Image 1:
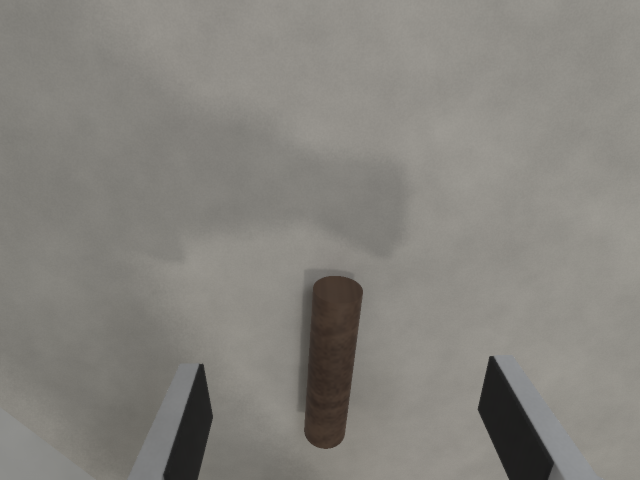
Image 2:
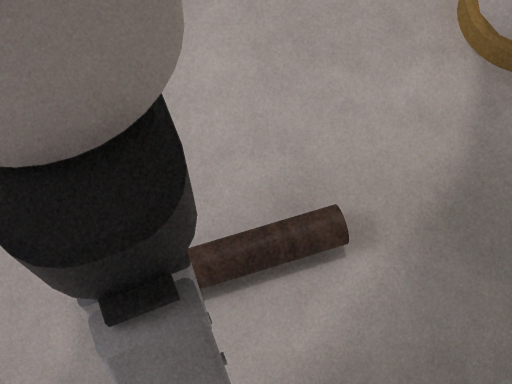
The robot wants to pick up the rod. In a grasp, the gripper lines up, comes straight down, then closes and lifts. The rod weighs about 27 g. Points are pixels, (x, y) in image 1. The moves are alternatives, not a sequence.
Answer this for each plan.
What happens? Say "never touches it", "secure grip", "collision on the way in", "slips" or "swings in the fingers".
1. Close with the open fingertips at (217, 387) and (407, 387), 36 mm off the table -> never touches it
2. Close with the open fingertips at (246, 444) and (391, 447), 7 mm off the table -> never touches it
